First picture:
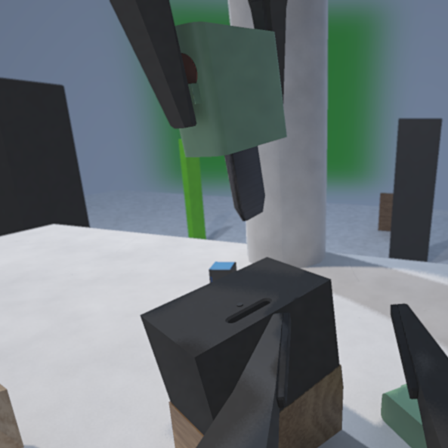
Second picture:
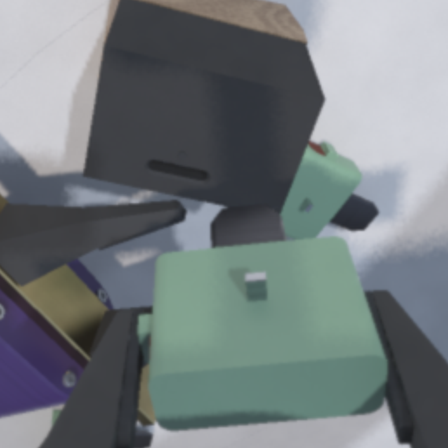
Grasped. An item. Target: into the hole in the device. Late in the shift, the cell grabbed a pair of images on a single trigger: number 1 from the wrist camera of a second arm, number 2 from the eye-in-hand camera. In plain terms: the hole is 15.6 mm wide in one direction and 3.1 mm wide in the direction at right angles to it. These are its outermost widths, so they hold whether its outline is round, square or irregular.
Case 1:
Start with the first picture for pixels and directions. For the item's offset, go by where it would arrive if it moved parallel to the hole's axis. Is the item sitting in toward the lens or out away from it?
out

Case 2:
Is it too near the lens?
No

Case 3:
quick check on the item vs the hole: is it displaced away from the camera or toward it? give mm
away from the camera, 15.0 mm

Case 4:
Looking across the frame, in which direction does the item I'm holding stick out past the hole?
To the right.

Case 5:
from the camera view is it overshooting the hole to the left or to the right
to the right
